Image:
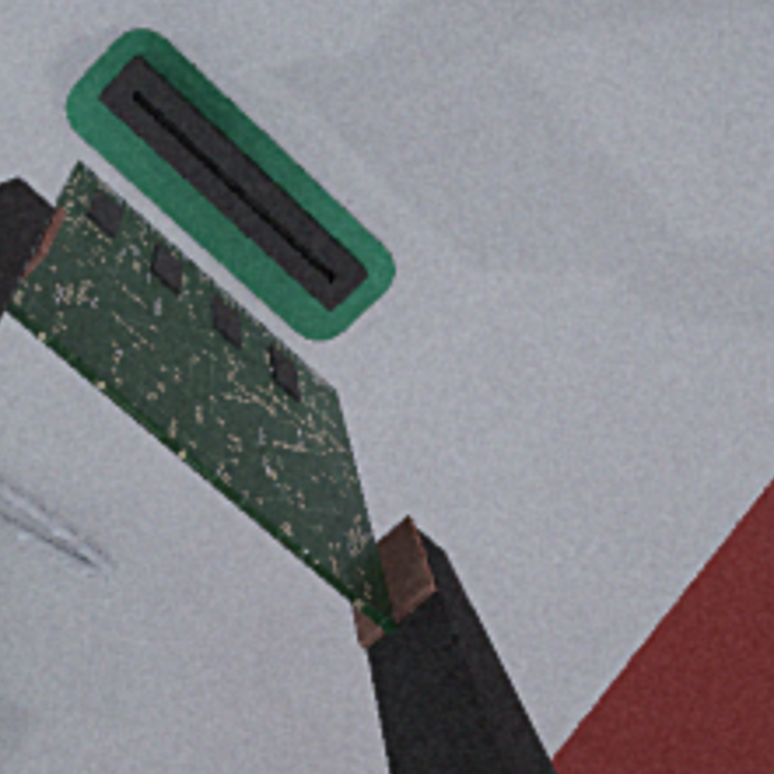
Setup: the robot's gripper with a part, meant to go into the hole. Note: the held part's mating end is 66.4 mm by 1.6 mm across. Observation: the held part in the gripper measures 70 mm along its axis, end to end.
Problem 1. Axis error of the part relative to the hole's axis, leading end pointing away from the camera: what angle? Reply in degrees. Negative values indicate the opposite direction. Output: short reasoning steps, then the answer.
Leading end at (209, 281)
50 mm back along its center line: (209, 403)
If it were straight, that would be at (209, 403)
The difference has a component of 0.0 px further from the camera
At about 6.4 px/mm, that's 0.0 / 6.4 = 0.0 mm
Its rear end leans asin(0.0 / 50) = 0° that way
Answer: 0
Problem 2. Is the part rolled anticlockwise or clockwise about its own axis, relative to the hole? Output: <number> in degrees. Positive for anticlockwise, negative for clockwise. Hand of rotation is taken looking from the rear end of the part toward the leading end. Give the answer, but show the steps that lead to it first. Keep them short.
Across its leading end, its midline runs from (82, 166) to (329, 389)
Matched to the hole, that would run from (82, 166) to (329, 389)
So it's rolled about 0°
Answer: 0
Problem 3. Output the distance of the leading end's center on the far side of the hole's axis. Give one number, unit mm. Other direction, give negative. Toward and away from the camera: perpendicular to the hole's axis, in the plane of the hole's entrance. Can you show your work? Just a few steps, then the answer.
Leading end at (209, 281), hole at (236, 189)
Gap along the axis ≈ 60.1 mm
Pushed straight in, it lands at (210, 195)
Its miss has a component of 5.0 px further from the camera
Scale that way ≈ 4.0 px/mm
Offset = 5.0 / 4.0 = 1.2 mm
Answer: 1.2
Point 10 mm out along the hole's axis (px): (237, 200)
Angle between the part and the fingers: 0 degrees
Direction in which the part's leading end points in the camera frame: [0.00, -0.29, 0.96]
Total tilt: 0 degrees
